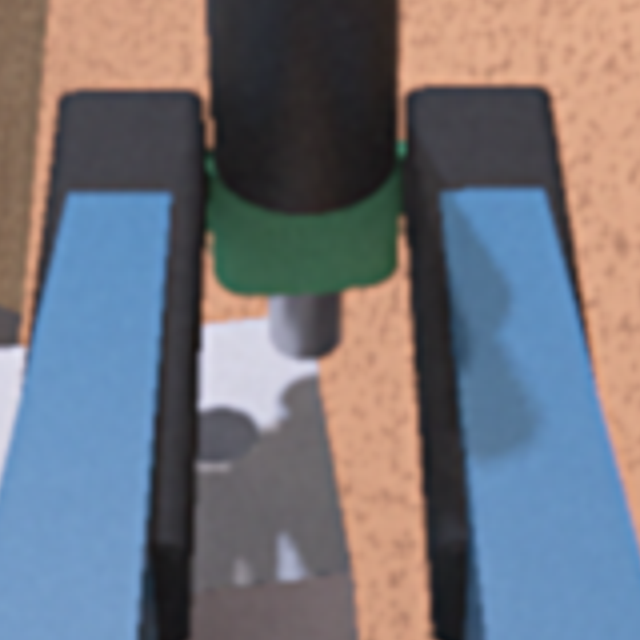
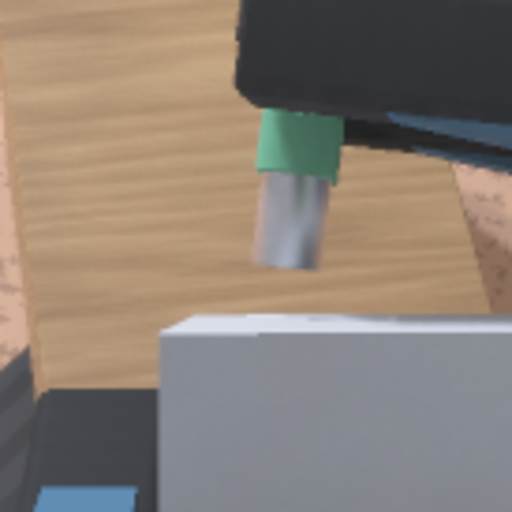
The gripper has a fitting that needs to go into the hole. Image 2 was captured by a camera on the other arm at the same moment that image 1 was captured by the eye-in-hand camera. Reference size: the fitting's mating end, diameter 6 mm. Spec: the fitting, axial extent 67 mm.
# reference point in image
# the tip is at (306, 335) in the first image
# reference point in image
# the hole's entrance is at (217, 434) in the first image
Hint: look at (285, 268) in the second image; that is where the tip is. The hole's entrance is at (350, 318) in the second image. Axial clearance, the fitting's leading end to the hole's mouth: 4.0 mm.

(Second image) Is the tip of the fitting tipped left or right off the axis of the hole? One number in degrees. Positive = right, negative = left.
-8
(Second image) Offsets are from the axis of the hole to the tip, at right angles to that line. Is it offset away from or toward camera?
Away
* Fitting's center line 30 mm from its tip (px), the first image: (303, 31)
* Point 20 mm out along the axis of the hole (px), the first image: (191, 221)
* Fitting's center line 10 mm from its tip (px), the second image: (300, 152)
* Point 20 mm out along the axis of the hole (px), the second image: (349, 72)
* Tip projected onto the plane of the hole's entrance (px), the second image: (285, 315)
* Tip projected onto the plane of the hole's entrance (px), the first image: (310, 375)
